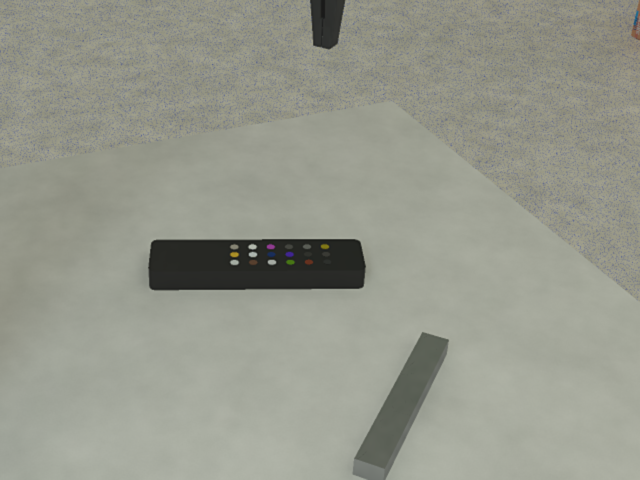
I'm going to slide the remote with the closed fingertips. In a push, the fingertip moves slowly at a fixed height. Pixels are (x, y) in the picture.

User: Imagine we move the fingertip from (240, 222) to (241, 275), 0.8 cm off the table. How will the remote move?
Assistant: It slides, and turns counterclockwise by about 25° (seen from above).
